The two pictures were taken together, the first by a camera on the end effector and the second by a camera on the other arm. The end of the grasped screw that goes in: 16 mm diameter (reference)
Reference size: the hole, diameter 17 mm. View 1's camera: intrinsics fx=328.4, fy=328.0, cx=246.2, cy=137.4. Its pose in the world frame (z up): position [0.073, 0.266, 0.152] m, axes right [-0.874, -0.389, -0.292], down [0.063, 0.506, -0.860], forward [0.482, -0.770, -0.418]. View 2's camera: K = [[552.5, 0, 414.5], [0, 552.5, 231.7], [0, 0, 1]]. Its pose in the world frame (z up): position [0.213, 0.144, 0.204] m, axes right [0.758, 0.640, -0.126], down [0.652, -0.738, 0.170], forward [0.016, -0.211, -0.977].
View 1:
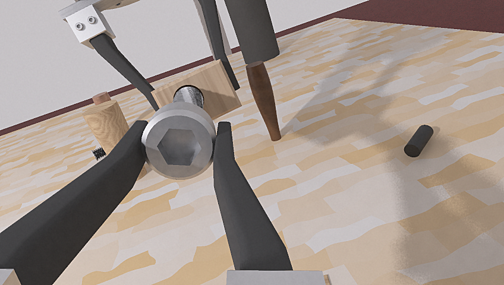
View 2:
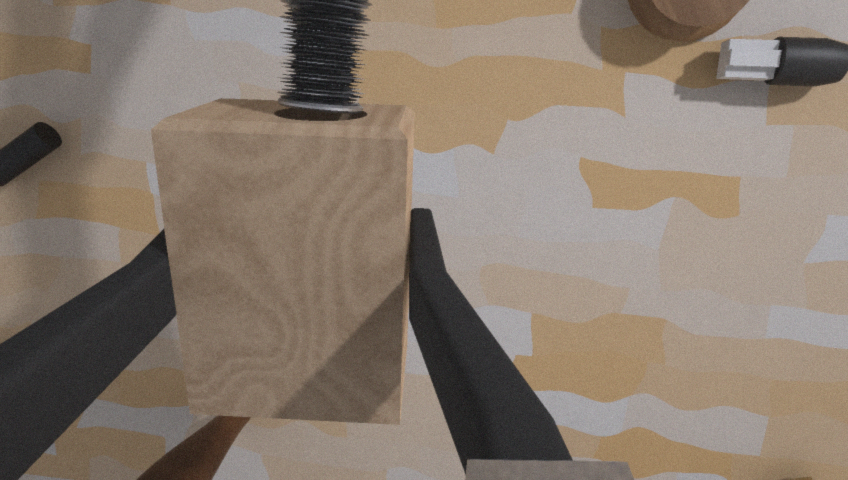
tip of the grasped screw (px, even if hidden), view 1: [188, 100]
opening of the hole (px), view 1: [188, 100]
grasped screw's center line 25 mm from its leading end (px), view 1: [186, 110]
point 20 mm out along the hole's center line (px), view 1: [188, 103]
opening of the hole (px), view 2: [321, 113]
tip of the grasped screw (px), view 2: [320, 108]
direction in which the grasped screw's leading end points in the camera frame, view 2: [-0.11, 0.95, 0.28]
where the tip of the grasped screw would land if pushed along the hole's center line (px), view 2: [320, 113]
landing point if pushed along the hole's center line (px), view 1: [189, 100]

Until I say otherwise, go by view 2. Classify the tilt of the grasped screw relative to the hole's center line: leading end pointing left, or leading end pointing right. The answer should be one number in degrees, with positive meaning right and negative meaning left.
-5

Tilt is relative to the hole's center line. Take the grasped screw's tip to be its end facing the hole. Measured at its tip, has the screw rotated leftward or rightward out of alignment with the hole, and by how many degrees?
Leftward, 5°

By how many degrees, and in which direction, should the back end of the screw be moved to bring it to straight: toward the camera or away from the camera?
4°, toward the camera
